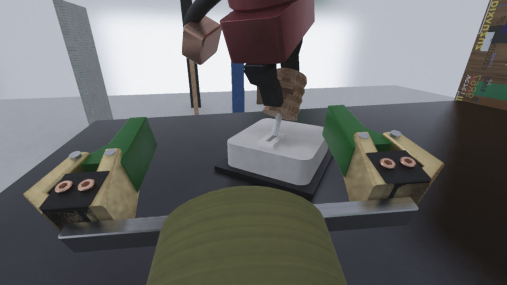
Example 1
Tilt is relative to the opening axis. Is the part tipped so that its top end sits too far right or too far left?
right
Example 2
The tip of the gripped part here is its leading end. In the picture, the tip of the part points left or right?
left
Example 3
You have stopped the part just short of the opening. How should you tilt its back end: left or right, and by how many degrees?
Left, 12.5°
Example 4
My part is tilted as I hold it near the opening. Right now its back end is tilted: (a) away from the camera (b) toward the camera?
a
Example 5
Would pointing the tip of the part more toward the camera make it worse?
Yes
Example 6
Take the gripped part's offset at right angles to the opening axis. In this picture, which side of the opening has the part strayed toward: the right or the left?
It has strayed toward the right.
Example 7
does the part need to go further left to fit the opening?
yes
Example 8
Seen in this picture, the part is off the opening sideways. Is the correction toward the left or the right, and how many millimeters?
Toward the left, 2.1 mm
